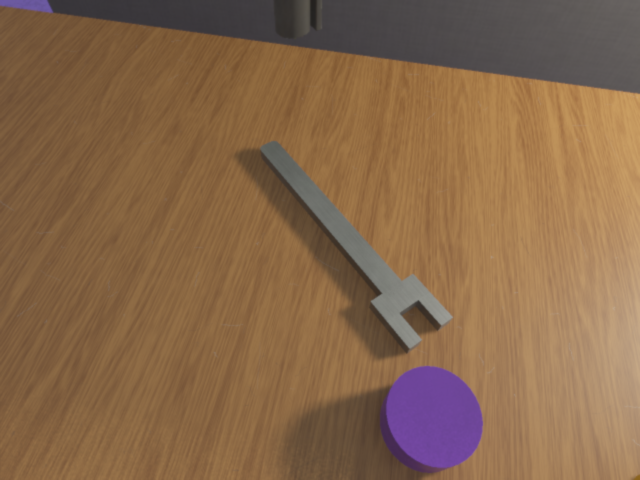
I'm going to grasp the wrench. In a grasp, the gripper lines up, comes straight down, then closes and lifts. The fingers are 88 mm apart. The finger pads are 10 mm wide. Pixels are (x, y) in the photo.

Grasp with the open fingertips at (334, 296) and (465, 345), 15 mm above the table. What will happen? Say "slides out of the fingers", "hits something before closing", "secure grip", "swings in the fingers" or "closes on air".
closes on air
